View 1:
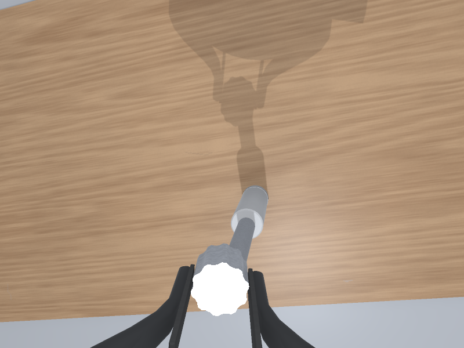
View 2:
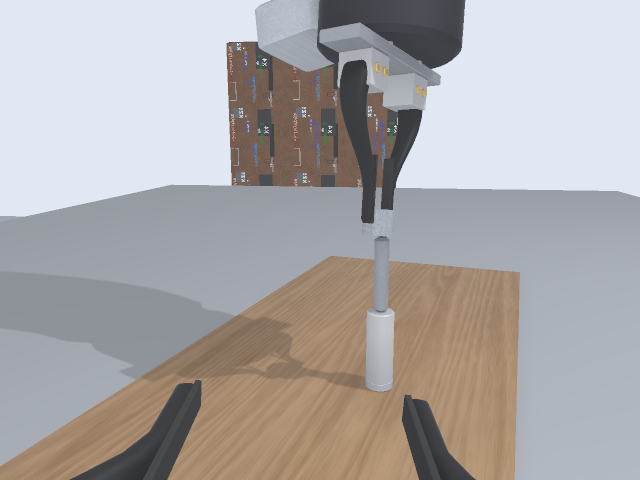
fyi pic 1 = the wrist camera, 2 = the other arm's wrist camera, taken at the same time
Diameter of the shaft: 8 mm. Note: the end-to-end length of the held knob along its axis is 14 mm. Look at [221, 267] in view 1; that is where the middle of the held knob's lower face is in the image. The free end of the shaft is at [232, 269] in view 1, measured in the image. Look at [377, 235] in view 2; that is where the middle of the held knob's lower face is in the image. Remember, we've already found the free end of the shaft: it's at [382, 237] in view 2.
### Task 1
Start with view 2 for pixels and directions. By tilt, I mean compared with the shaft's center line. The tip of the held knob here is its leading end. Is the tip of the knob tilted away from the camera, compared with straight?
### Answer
No
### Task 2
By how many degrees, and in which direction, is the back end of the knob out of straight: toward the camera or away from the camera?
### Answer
8.8°, away from the camera
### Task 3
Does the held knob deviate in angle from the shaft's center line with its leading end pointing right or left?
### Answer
left
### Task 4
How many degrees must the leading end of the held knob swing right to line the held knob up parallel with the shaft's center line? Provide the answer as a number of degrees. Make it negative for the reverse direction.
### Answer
2.5
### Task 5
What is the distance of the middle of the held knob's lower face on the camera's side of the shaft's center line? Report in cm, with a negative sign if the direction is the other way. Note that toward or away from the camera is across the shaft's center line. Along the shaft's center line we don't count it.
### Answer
0.27
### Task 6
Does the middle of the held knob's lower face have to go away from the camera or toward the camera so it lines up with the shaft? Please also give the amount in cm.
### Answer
away, 0.27 cm
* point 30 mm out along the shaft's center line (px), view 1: [213, 329]
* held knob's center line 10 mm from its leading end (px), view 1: [220, 282]
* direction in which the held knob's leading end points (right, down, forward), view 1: [0.00, -0.19, 0.98]
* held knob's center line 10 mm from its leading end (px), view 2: [378, 216]
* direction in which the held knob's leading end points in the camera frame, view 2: [-0.06, 1.00, 0.06]
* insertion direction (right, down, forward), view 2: [0.00, 0.98, 0.20]
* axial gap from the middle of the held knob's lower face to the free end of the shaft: 0.15 cm
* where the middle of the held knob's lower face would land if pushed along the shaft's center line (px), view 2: [377, 237]
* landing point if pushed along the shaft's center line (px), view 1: [222, 265]
